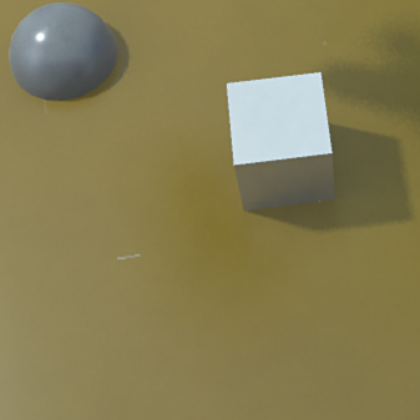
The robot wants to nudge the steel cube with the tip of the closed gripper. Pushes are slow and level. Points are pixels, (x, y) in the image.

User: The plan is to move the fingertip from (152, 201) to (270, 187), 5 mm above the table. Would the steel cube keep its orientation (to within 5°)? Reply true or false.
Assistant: false
